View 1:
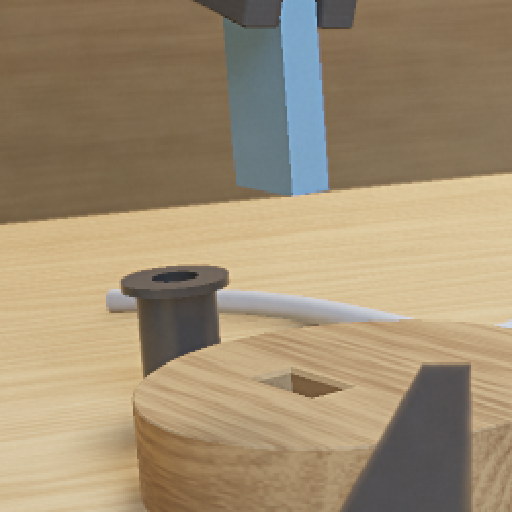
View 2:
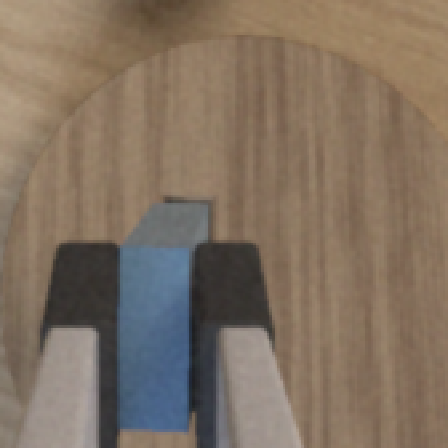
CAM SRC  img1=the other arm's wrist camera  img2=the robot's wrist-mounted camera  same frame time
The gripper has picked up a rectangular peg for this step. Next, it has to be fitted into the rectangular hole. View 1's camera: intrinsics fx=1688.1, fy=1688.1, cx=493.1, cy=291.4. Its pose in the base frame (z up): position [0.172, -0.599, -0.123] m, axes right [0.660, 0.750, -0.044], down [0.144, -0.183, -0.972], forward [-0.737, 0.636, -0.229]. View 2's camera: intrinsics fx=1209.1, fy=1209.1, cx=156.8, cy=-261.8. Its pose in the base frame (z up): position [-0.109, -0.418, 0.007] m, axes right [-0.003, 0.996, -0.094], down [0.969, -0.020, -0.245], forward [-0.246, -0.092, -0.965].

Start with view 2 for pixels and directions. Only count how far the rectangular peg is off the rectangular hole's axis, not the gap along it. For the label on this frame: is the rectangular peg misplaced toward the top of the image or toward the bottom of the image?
Top

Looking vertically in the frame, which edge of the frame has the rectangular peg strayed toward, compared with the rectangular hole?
The top edge

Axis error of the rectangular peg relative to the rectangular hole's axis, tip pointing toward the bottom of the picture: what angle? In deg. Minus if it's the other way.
0

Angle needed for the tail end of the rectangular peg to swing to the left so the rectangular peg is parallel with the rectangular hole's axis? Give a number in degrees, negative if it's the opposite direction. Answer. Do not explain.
0

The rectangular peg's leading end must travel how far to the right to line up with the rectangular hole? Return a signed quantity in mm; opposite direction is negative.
-1.5

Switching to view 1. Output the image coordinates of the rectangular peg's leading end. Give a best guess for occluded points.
(281, 187)

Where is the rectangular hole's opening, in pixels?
(301, 382)

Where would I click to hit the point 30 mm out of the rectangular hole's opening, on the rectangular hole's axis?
(289, 219)

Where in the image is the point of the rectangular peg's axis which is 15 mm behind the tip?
(275, 104)

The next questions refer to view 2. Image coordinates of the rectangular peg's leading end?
(180, 272)

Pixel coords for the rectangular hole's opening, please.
(187, 259)

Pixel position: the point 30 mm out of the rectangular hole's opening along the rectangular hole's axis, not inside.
(172, 296)

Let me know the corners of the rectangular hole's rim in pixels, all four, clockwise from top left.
(163, 199), (211, 200), (212, 321), (163, 320)

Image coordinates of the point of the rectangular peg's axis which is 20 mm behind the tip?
(168, 302)

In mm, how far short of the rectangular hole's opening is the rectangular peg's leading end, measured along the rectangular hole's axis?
35.1 mm

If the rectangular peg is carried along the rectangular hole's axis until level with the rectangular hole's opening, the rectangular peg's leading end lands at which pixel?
(196, 234)

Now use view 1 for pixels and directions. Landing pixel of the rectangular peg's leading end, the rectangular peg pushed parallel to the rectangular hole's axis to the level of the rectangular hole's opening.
(295, 376)

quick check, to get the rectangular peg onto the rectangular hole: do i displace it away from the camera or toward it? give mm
toward the camera, 4.1 mm

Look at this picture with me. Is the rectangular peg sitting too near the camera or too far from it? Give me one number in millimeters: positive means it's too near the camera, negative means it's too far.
-4.1 mm
